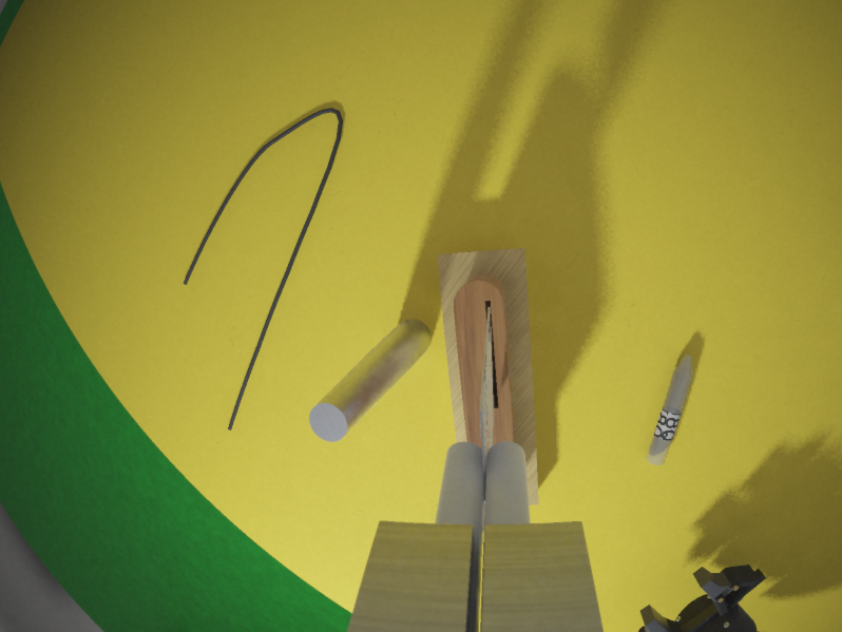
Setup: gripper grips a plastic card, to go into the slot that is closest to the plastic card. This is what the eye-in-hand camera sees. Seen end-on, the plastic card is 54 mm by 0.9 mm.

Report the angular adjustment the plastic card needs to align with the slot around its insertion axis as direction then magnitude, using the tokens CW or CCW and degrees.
CCW 3

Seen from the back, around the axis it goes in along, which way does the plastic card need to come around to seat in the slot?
Counterclockwise

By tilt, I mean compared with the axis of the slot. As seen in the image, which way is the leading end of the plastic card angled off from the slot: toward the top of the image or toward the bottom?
top

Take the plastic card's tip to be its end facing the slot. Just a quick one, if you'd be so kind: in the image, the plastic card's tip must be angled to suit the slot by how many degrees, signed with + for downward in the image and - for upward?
+10°
